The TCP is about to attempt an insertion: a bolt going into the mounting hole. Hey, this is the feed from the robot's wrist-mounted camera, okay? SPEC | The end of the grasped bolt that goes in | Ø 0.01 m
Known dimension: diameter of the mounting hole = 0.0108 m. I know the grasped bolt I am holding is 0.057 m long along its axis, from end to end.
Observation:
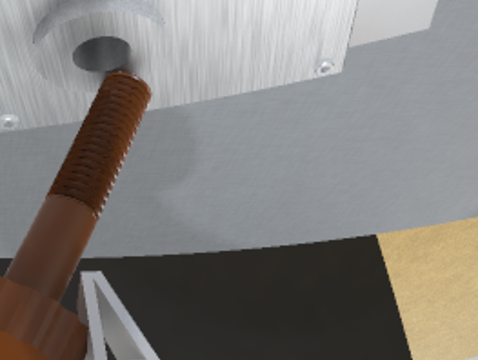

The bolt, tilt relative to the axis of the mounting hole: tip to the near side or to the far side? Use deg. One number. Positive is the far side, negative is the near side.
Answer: +8

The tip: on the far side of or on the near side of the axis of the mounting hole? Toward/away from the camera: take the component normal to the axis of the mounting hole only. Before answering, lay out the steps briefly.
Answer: Tip at [127, 87], mounting hole at [101, 54]
Gap along the axis ≈ 2.2 mm
Pushed straight in, it lands at [126, 78]
Its miss has a component of 27.2 px to the far side
Scale that way ≈ 3.07 px/mm
Offset = 27.2 / 3.07 = 8.9 mm
Final answer: far side

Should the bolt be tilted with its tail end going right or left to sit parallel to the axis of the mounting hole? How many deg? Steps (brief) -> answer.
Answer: Tip at [127, 87]
50 mm back along its center line: [17, 317]
If it were straight, that would be at [167, 342]
The difference has a component of 144.3 px left
At about 6.54 px/mm, that's 144.3 / 6.54 = 22.1 mm
Its tail end leans asin(22.1 / 50) = 26° that way, so its tip points right
Final answer: right, 26°

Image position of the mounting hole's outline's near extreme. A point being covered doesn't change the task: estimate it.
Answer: [98, 37]

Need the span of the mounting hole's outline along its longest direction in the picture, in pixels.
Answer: 59 px

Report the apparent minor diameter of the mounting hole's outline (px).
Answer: 35 px

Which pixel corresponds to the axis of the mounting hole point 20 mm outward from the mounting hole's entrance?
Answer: [115, 149]
